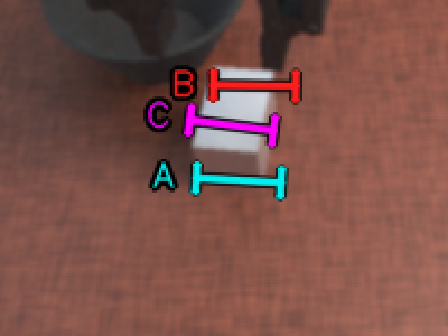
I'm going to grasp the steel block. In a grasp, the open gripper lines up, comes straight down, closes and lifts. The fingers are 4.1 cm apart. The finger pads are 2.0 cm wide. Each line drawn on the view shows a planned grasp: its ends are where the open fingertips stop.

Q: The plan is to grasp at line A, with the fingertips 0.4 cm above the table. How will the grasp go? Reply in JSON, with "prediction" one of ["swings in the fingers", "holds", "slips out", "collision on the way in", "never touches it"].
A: {"prediction": "holds"}
